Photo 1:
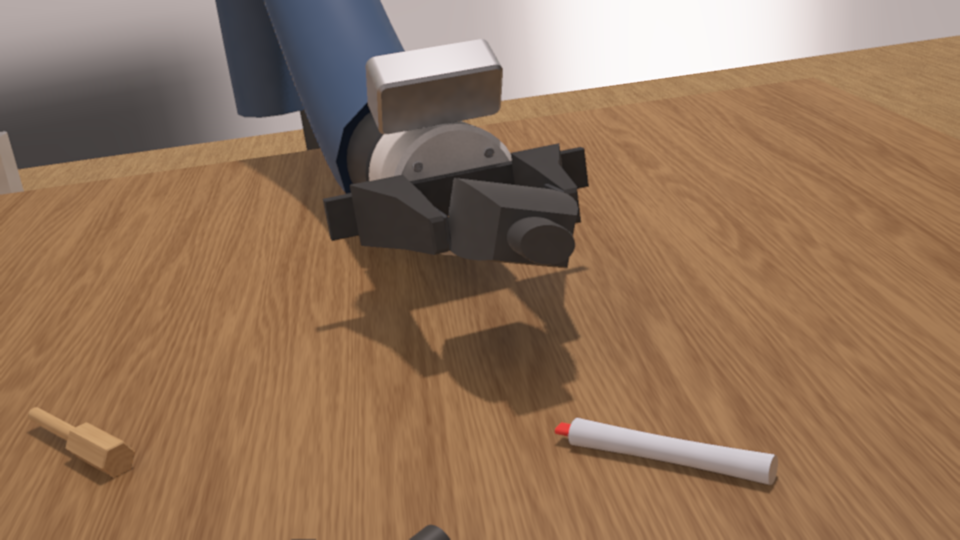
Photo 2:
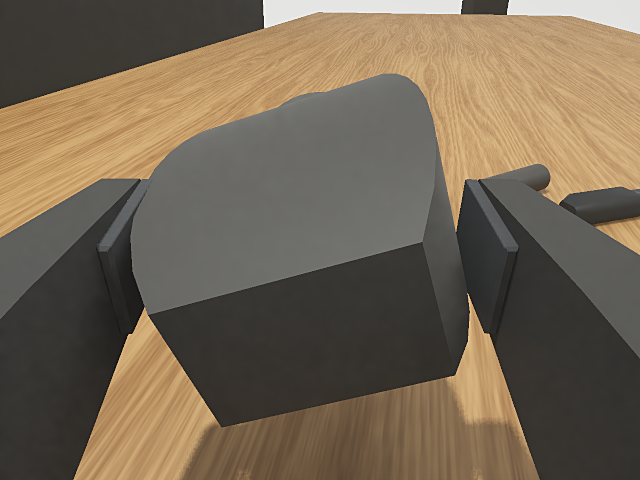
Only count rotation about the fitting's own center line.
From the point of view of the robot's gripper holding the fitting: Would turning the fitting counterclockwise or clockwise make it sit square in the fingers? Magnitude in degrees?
18° clockwise
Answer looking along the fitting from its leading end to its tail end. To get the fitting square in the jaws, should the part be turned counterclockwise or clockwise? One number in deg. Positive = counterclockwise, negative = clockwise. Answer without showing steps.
18
